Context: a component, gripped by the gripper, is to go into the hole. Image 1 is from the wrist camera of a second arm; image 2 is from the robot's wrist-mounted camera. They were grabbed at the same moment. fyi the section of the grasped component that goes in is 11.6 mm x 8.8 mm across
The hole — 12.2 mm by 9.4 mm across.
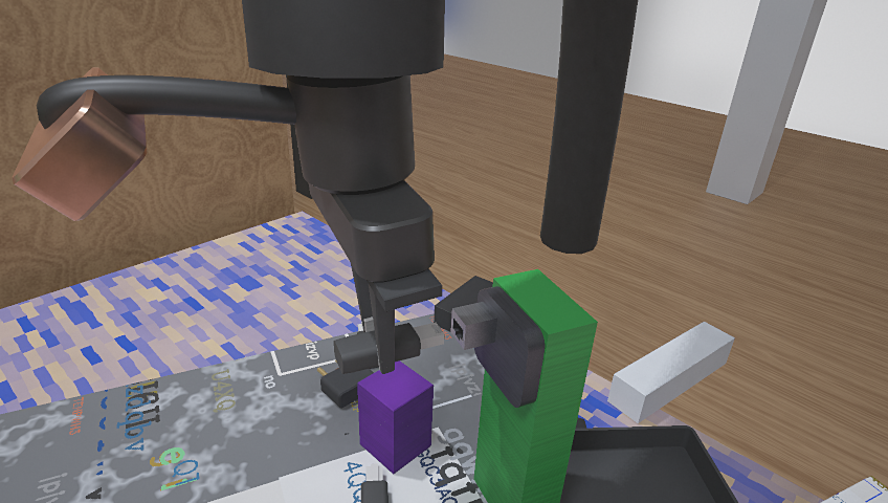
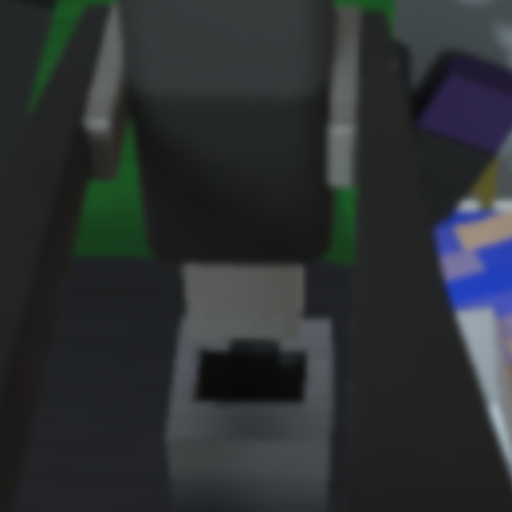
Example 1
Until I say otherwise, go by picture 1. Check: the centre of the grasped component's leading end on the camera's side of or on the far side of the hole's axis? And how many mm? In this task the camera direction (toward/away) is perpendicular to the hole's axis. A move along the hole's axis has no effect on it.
0.2 mm to the camera's side
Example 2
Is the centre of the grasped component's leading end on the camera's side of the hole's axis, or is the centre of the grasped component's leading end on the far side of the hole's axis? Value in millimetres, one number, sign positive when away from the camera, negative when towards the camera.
-0.2
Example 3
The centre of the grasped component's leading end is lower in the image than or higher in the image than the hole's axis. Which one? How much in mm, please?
0.2 mm higher
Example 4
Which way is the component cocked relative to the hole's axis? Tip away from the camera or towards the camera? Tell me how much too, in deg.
0°
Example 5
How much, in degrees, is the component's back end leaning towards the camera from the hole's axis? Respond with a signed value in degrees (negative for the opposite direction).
0
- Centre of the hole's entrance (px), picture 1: [458, 329]
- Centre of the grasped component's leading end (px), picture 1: [440, 332]
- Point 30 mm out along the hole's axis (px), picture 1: [407, 341]
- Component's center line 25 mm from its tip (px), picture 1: [397, 343]
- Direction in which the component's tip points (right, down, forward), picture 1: [0.91, -0.16, 0.38]
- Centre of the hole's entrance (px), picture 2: [251, 376]
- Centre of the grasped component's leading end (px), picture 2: [247, 316]
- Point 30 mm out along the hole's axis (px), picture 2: [240, 190]
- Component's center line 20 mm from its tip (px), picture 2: [239, 186]
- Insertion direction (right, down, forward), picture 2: [-0.02, 0.76, 0.66]
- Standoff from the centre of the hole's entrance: 10.9 mm
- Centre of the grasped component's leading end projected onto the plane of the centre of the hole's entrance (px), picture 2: [251, 378]
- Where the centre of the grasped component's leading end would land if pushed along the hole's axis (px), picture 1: [458, 328]
